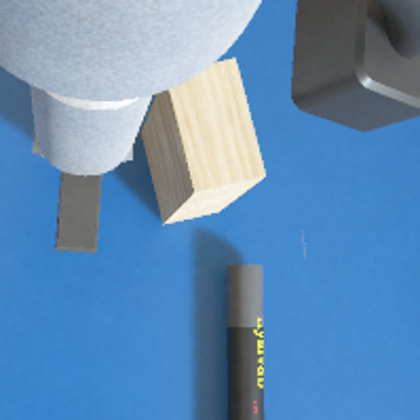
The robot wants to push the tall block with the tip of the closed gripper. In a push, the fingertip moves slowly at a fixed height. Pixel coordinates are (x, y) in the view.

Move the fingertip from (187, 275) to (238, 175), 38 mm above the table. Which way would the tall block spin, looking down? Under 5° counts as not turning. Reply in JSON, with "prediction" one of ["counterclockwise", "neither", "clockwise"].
{"prediction": "counterclockwise"}

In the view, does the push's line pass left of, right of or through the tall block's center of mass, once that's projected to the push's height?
Right of it

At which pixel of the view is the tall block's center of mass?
(195, 151)
